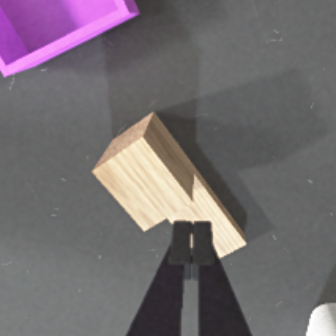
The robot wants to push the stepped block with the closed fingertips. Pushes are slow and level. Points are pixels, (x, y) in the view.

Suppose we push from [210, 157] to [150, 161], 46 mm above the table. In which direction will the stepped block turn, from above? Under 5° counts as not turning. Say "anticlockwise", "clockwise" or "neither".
anticlockwise
